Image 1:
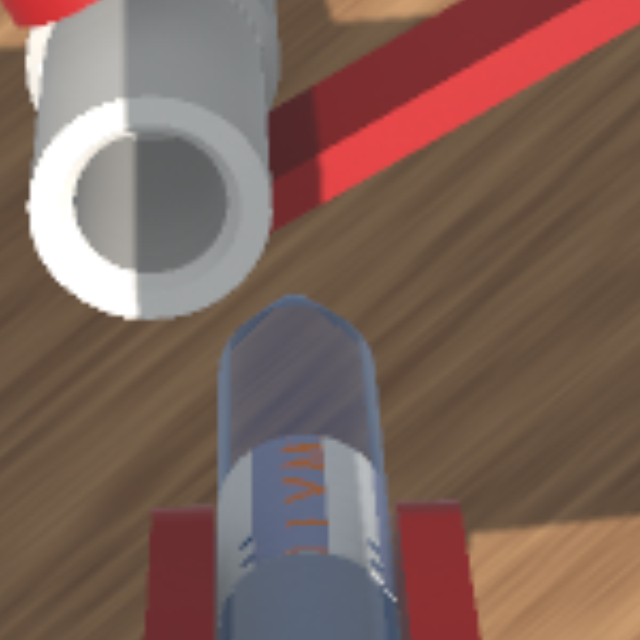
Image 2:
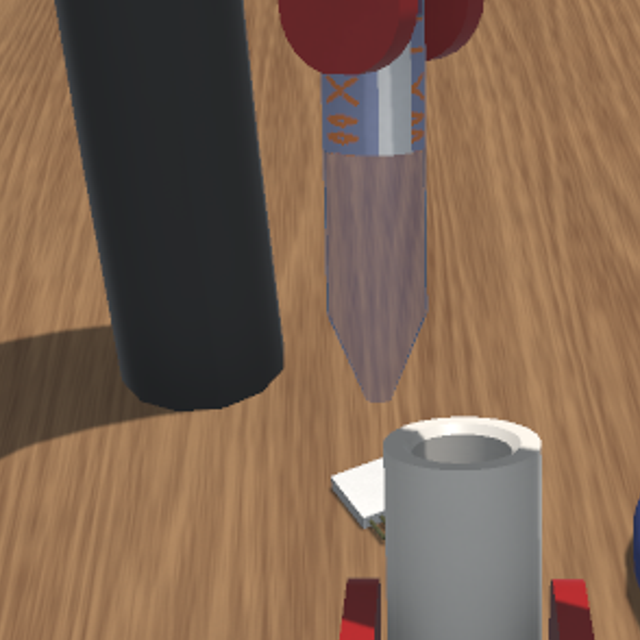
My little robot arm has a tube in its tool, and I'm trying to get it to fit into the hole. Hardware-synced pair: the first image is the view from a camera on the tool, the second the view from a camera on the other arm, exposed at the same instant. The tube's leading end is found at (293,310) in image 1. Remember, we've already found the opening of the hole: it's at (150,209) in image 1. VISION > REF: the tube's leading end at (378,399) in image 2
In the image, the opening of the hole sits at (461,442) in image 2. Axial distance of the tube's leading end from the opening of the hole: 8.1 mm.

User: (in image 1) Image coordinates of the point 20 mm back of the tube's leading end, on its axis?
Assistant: (299,438)
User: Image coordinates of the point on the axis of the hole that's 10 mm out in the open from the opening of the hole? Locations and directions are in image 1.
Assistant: (149,265)
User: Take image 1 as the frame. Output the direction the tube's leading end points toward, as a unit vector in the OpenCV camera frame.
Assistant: [0.01, -0.28, 0.96]
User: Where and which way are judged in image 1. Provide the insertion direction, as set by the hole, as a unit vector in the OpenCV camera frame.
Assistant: [0.00, -0.28, 0.96]
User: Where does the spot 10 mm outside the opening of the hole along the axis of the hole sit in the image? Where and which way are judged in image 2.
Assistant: (460,364)
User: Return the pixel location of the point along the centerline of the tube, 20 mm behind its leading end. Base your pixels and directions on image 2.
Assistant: (375,233)
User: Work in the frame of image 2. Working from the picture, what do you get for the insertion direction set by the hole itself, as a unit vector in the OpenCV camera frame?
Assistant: [0.02, 0.98, 0.20]
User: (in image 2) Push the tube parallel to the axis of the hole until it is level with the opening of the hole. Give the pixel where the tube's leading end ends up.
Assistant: (380,464)
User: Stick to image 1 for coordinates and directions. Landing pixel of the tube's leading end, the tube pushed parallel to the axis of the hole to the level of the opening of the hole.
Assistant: (290,263)
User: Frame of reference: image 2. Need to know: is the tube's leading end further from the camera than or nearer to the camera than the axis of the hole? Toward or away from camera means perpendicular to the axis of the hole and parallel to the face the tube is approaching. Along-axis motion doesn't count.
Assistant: nearer
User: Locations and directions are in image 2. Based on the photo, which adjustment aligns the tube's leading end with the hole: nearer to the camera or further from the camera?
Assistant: further
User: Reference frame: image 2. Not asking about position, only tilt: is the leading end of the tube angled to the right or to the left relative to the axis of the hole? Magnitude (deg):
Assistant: 0°
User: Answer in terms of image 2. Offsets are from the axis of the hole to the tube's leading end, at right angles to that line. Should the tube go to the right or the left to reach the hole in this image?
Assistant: The right
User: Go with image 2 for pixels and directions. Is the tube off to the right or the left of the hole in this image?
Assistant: The left
